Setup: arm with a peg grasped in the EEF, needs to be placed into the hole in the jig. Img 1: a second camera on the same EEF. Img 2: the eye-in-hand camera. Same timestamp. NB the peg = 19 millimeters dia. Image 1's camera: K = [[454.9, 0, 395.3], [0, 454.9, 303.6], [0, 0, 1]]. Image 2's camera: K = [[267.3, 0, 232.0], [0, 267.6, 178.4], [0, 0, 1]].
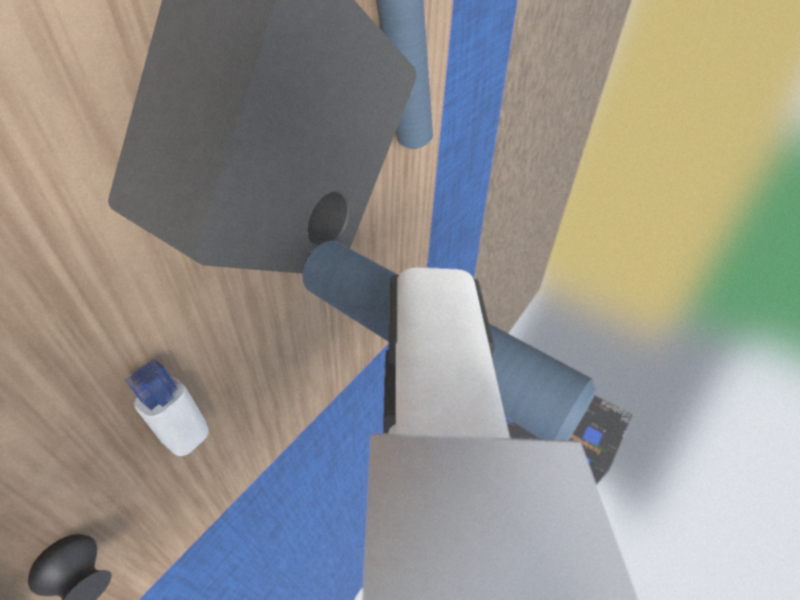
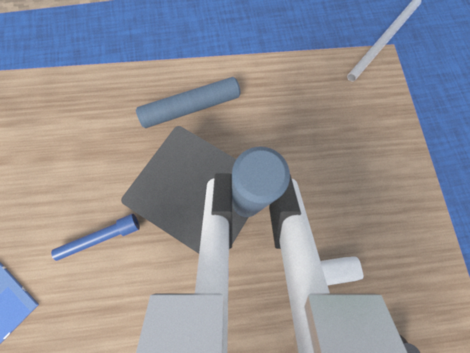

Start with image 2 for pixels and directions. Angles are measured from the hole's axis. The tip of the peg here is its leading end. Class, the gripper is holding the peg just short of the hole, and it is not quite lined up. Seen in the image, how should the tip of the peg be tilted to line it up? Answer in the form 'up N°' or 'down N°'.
down 5°

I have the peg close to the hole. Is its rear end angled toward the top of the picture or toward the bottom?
Bottom

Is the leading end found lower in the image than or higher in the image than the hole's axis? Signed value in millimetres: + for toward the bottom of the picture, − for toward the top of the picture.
12
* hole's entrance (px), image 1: (329,220)
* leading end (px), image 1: (320,264)
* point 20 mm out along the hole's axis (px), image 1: (375,242)
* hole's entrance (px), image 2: (232,187)
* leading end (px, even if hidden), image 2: (246,202)
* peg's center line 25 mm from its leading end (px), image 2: (249,198)
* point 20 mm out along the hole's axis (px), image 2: (233,179)
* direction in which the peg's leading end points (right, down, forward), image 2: [0.00, 0.19, 0.98]
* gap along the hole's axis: 7 mm
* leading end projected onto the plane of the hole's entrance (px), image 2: (245,204)
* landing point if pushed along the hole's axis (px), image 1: (305,257)
